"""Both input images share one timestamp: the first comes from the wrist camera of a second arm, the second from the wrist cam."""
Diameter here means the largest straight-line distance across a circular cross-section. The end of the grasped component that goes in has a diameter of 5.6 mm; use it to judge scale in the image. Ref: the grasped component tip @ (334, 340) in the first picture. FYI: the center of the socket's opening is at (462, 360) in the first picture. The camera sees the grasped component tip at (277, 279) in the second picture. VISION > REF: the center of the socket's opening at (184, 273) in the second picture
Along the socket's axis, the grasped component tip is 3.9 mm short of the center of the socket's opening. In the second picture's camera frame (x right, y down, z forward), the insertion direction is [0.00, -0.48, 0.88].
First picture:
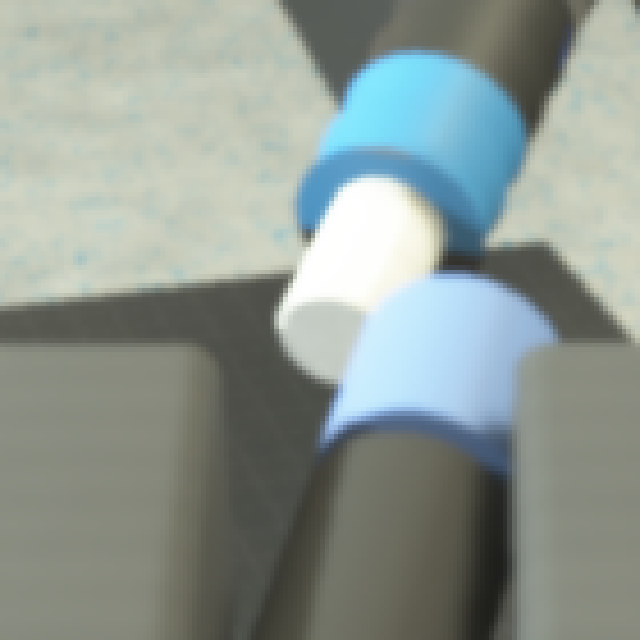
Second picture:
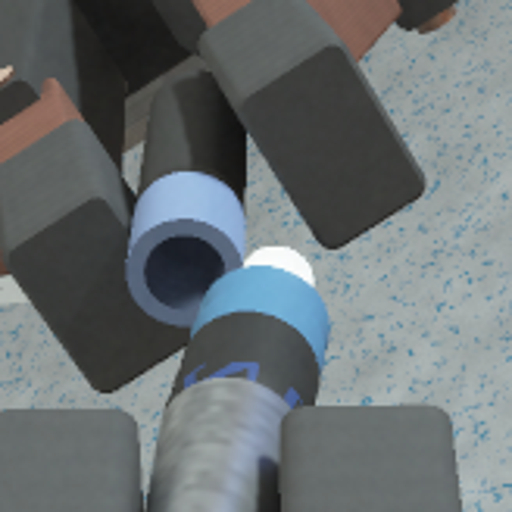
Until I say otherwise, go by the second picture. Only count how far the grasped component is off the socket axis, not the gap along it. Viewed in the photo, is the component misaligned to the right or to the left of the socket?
Right

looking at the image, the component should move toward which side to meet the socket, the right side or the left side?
the left side

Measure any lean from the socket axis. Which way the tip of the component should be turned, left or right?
It should be turned to the left.

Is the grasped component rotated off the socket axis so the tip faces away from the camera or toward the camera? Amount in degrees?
Away, 1°

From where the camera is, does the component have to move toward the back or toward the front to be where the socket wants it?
back

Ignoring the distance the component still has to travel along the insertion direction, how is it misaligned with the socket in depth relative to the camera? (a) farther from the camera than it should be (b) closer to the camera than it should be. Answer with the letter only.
b
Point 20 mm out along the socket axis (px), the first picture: (537, 126)
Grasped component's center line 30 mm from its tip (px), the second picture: (224, 466)
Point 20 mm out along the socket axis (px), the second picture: (174, 392)
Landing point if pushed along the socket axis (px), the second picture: (276, 257)
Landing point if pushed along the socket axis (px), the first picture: (315, 390)
